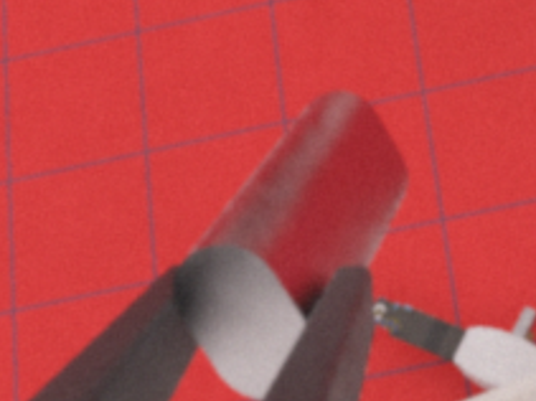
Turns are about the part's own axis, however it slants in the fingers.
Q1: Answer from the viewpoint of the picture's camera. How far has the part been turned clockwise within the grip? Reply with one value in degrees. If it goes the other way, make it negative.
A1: -27.6
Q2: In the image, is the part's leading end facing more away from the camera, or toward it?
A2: Away
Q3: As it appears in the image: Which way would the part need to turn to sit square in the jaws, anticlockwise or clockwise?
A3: Clockwise
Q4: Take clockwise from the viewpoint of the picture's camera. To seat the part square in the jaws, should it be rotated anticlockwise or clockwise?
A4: Clockwise
